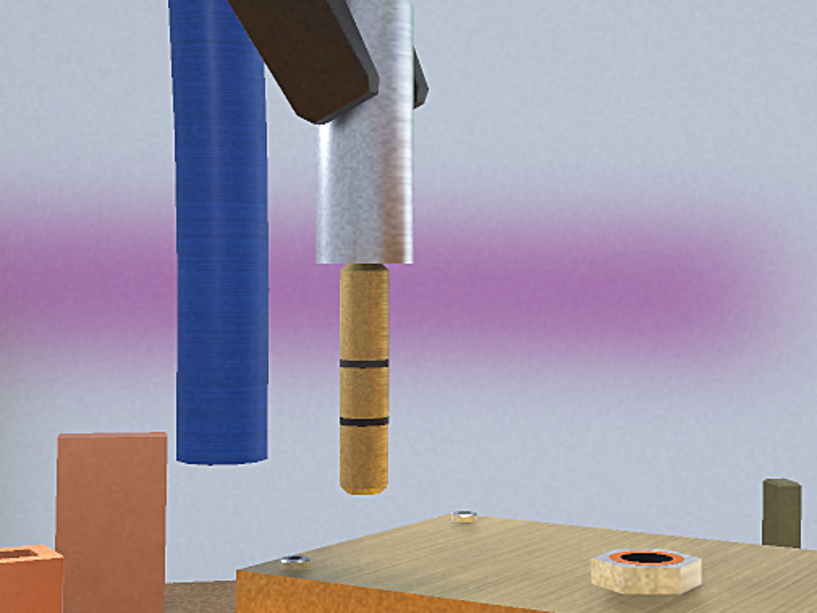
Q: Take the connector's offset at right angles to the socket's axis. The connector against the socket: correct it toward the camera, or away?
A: toward the camera
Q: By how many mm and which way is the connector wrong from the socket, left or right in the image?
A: 36.9 mm left
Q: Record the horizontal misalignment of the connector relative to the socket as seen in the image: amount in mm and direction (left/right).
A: 36.9 mm left
